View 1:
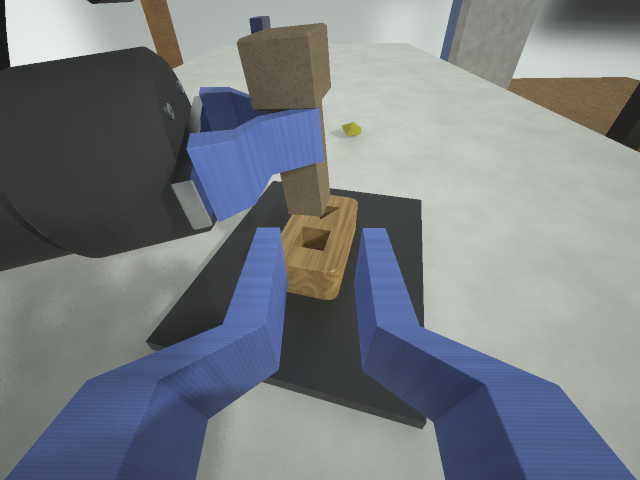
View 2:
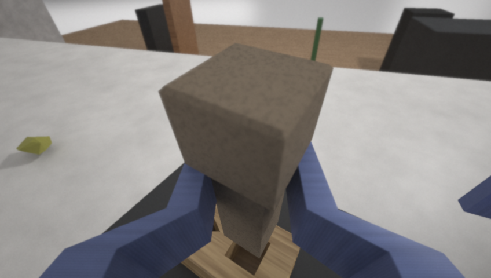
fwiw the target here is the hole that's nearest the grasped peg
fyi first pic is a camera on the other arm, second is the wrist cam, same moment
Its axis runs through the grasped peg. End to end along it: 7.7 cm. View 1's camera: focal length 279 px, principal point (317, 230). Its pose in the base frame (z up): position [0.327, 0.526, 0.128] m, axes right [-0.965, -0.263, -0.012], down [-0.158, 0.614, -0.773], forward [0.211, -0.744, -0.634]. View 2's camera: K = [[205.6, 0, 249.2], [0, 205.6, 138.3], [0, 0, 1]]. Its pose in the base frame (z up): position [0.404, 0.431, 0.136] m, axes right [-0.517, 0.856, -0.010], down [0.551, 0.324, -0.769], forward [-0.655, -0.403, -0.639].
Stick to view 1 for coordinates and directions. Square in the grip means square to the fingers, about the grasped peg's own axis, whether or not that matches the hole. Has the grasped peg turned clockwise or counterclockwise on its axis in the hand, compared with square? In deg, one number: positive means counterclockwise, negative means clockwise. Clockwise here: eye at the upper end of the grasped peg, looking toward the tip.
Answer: -30.2
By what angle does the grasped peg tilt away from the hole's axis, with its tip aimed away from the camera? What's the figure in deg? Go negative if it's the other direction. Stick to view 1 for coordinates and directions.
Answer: +1.6
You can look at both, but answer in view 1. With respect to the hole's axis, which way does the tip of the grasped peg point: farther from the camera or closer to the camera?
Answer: Farther
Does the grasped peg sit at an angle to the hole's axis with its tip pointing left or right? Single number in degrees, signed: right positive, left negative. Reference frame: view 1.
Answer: +5.4
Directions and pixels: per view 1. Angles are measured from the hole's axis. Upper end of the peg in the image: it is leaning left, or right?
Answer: left
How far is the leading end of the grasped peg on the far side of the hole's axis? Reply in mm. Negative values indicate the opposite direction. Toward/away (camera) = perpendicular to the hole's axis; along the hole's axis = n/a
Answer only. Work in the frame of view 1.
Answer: -2.4
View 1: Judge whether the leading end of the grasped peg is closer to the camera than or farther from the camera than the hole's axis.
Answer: Closer
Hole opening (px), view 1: (312, 238)
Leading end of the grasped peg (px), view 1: (310, 204)
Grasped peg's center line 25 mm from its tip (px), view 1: (303, 162)
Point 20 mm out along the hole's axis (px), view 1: (311, 210)
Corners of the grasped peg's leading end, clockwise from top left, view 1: (299, 194), (330, 196), (322, 216), (288, 213)
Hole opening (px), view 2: (247, 249)
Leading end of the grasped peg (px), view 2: (251, 228)
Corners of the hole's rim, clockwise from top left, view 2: (242, 226), (270, 243), (254, 275), (224, 255)
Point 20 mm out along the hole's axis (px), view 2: (247, 231)
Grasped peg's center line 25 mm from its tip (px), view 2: (251, 202)
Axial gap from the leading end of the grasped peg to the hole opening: 25.7 mm
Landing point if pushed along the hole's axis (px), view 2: (251, 251)
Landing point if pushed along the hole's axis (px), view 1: (311, 240)
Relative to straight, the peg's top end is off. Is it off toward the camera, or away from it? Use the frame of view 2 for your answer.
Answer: toward
